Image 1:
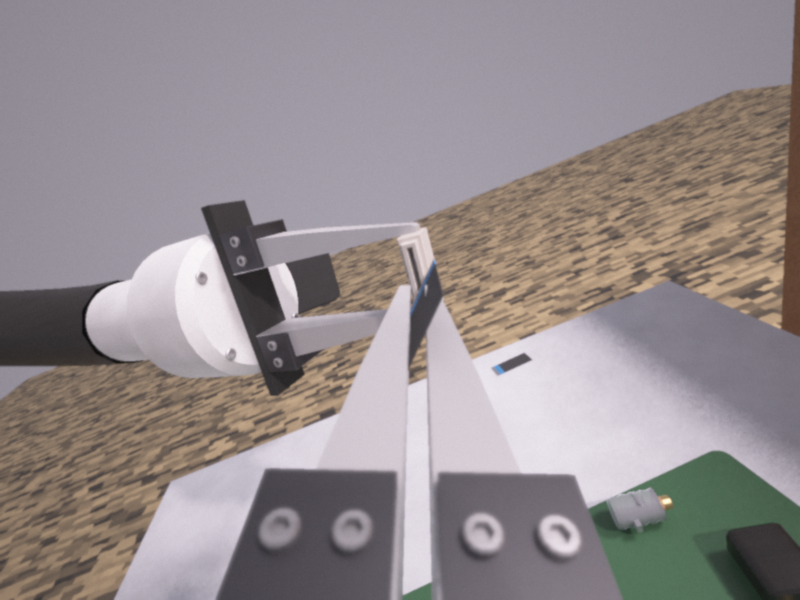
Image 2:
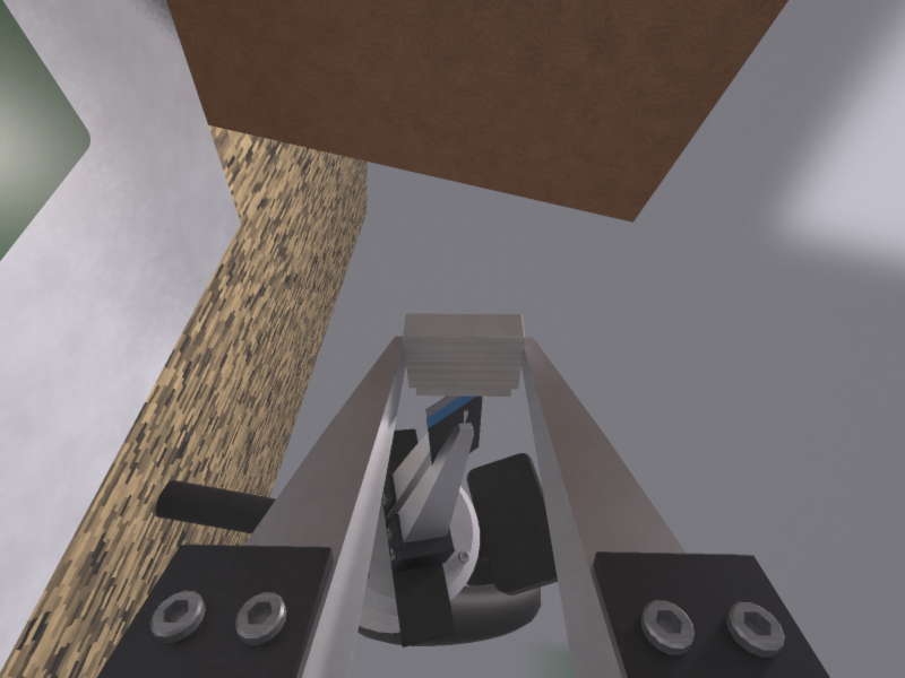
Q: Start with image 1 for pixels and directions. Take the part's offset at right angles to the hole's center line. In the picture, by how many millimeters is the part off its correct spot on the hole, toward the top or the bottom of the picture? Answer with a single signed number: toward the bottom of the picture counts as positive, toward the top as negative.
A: +1.8 mm

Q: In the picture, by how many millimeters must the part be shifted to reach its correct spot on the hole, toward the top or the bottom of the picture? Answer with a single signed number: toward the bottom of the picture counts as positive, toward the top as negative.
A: -1.8 mm

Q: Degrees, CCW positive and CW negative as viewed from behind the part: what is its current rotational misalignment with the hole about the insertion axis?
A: -38°

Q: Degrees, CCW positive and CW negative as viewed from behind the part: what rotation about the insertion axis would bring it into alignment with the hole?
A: 38°

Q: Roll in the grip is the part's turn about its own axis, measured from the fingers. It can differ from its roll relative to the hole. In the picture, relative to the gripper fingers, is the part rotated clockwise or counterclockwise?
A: It's rotated clockwise.

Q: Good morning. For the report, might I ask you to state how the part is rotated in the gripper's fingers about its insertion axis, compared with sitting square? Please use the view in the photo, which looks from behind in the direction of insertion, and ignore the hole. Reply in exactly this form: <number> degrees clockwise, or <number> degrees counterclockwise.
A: 24 degrees clockwise

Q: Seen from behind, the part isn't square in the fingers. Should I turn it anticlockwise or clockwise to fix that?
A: anticlockwise

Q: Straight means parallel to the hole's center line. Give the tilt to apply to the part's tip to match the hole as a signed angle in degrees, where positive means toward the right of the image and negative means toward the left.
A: +7°

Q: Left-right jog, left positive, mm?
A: 1.3 mm
